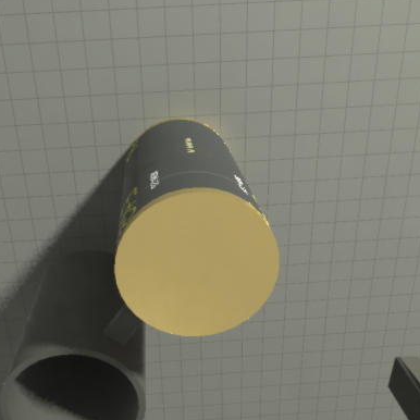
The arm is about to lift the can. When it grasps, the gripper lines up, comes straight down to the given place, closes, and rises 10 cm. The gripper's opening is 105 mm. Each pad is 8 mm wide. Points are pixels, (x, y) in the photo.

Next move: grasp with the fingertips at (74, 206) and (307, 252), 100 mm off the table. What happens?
It's held firmly, and lifts cleanly.
